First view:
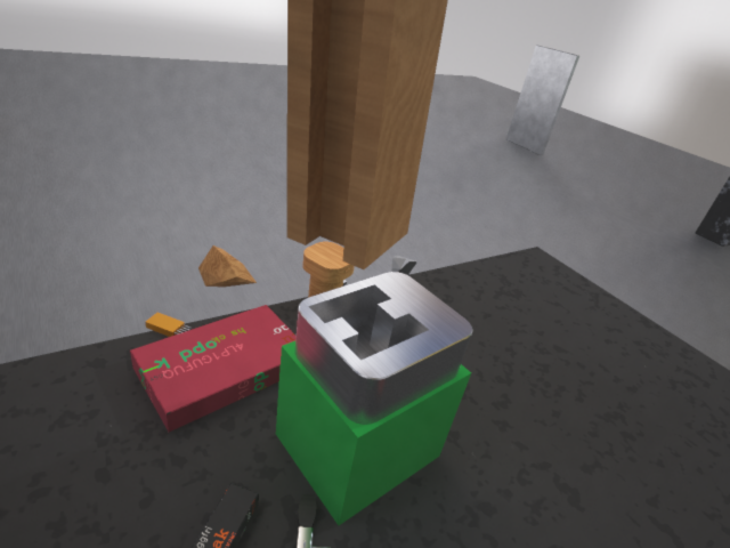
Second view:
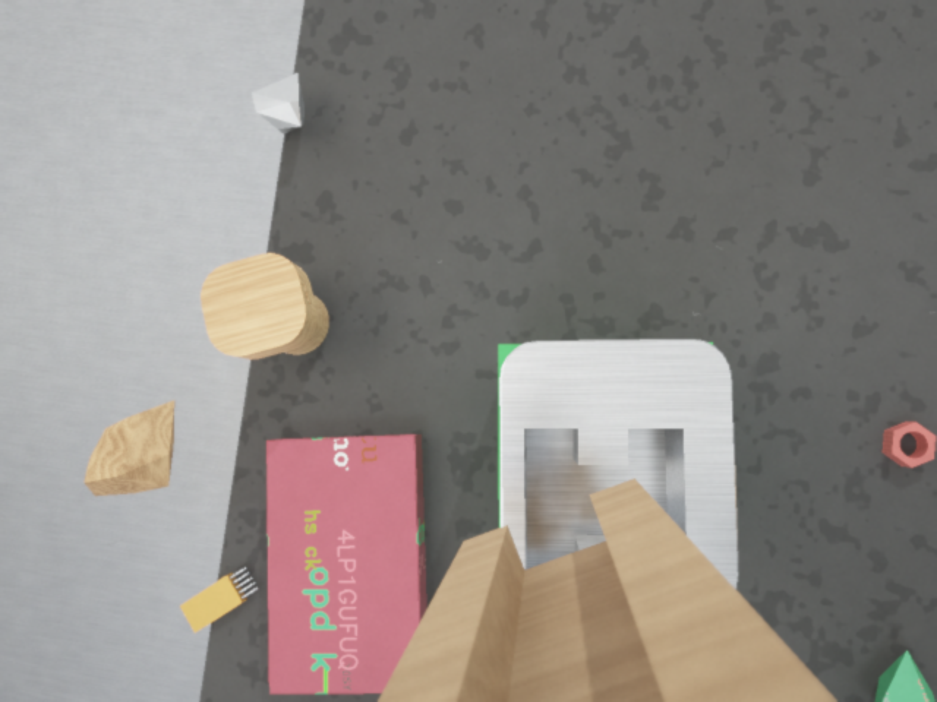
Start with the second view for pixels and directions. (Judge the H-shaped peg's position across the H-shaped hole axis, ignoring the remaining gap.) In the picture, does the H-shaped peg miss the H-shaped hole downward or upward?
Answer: It misses downward in the picture.
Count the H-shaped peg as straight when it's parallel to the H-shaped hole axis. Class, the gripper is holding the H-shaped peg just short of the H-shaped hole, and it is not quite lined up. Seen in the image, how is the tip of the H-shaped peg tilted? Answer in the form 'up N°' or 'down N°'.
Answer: up 3°
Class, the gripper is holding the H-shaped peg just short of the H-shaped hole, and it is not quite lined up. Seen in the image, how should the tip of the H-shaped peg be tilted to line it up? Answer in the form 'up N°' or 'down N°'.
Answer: down 3°
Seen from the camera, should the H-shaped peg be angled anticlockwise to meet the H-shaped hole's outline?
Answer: No
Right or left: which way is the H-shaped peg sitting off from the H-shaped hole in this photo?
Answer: left
